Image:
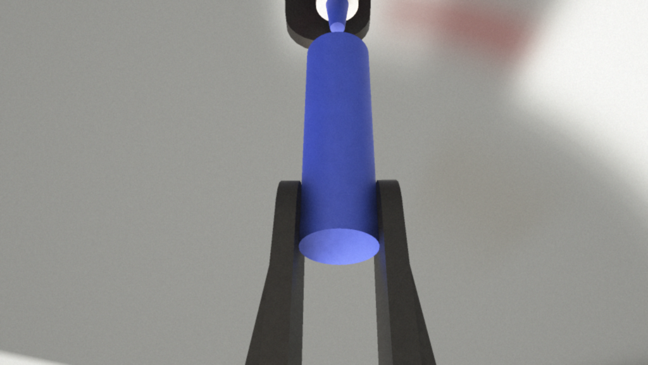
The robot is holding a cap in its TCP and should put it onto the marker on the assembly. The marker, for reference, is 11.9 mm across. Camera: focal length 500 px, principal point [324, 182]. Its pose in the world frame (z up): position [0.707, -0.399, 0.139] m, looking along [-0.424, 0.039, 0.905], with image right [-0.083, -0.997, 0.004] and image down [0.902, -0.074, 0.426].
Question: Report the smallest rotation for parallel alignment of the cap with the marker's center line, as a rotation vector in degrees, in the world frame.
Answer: [0, 0, 0]
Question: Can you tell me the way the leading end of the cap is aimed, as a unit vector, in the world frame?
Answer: [-0.99, 0.07, 0.15]
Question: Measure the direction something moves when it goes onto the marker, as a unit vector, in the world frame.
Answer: [-0.99, 0.07, 0.14]
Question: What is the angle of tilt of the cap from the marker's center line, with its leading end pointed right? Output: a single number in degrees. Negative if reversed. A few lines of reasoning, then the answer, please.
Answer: Leading end at [337, 55]
30 mm back along its center line: [338, 158]
If it were straight, that would be at [338, 158]
The difference has a component of 0.3 px left
At about 4.96 px/mm, that's 0.3 / 4.96 = 0.1 mm
Its rear end leans asin(0.1 / 30) = 0° that way
Answer: 0
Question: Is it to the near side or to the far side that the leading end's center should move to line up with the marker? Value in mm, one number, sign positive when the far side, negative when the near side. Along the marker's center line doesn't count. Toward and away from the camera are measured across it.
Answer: 0.0
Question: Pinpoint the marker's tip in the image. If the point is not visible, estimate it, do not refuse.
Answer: [337, 28]
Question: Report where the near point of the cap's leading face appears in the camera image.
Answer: [337, 30]
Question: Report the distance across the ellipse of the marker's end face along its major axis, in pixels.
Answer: 14
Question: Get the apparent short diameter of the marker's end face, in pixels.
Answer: 12
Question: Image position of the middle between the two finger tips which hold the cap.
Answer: [338, 191]
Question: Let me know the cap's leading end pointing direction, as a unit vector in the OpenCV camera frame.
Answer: [0.01, -0.83, 0.56]
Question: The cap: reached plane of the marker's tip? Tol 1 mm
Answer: no
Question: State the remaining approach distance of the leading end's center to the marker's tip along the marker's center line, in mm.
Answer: 9.6 mm
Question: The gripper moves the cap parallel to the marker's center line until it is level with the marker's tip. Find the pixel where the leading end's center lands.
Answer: [337, 28]
